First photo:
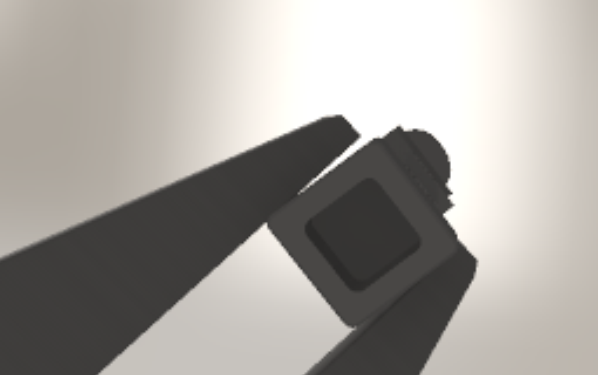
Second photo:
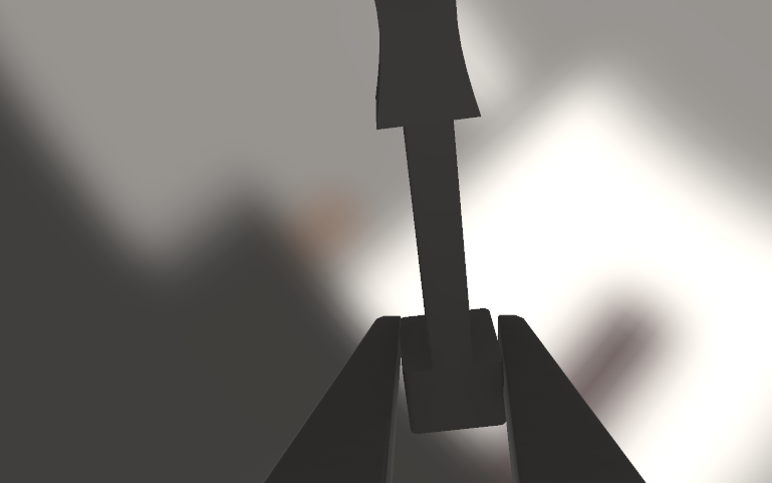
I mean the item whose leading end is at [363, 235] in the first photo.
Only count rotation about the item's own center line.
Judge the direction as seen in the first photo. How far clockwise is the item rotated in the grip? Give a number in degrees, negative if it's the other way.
5
